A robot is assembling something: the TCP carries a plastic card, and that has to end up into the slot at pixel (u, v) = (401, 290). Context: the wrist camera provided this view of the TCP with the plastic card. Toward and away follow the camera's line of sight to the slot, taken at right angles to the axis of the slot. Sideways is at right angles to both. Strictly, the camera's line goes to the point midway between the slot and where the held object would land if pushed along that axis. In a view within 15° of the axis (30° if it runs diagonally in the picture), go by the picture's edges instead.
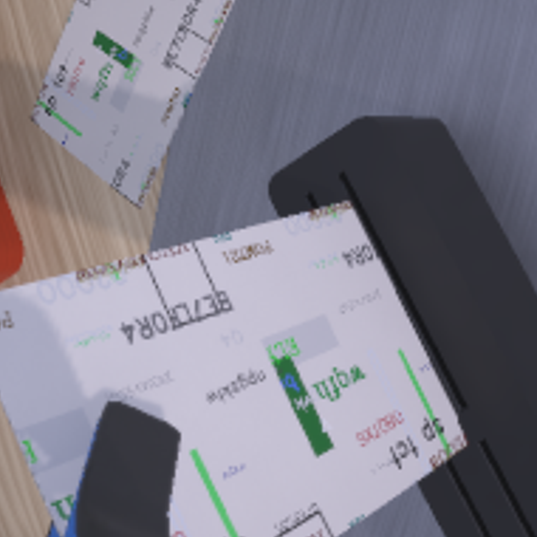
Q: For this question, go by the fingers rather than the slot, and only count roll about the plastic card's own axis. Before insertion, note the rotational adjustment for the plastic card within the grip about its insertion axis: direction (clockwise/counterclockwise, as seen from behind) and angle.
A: Counterclockwise, 26°
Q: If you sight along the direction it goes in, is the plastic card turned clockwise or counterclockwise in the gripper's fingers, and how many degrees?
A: Clockwise, 26 degrees
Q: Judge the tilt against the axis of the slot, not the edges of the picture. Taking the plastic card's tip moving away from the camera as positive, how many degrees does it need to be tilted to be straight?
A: 12°
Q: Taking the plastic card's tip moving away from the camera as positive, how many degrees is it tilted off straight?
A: -12°
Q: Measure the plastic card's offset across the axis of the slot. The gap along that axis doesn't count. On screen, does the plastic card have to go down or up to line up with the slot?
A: Up
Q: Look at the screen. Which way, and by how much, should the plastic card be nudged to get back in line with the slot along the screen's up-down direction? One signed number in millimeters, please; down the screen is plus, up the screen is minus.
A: -6 mm
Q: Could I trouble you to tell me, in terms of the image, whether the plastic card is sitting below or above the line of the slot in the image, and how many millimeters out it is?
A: Below, 6 mm
